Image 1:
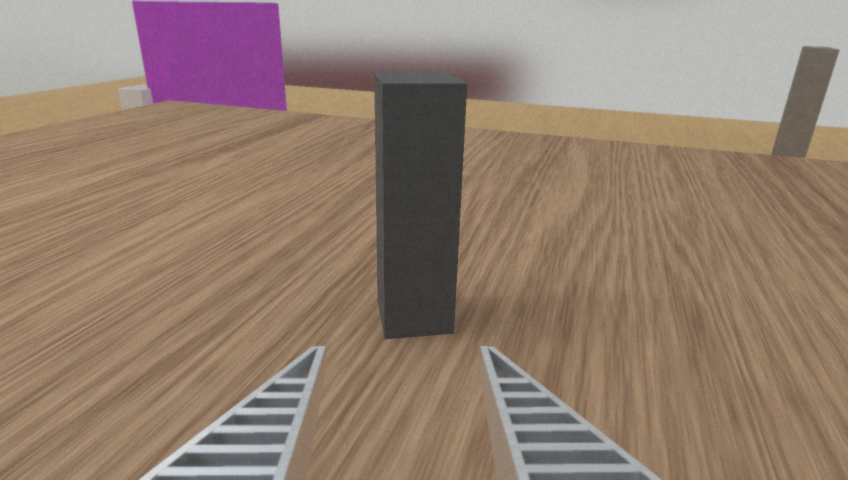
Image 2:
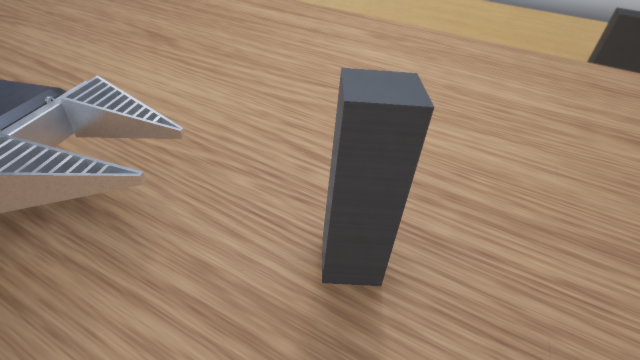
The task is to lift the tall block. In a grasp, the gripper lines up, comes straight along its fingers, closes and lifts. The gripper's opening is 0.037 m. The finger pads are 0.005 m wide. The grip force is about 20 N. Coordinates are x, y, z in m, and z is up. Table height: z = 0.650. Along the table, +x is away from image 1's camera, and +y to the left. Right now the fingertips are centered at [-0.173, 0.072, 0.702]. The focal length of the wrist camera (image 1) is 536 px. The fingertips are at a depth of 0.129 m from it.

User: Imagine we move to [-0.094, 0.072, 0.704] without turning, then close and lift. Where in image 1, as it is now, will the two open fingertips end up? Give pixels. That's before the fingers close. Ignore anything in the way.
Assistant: [363, 223] and [461, 224]

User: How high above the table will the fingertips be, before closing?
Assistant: 0.054 m

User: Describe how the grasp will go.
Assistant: The fingers miss it, and close on air.

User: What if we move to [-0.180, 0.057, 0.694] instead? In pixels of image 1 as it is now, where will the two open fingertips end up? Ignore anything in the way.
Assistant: [389, 401] and [545, 400]

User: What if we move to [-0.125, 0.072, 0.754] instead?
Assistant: [344, 101] and [475, 103]
